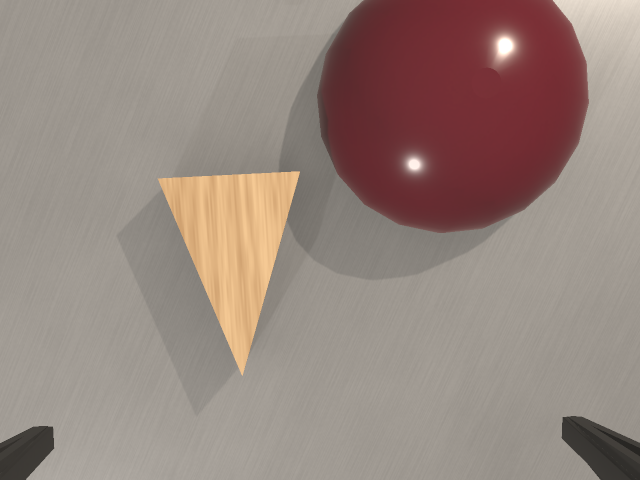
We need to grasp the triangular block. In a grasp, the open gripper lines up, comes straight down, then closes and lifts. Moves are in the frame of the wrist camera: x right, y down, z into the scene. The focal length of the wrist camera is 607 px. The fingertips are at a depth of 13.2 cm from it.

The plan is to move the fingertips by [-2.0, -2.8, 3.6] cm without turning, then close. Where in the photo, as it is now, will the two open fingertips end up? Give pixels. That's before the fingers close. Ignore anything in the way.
[38, 292] and [438, 287]

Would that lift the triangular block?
Yes.

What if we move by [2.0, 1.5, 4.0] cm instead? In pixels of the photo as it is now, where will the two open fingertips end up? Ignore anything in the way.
[189, 445] and [577, 438]

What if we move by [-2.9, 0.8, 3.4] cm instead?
[0, 424] and [405, 417]
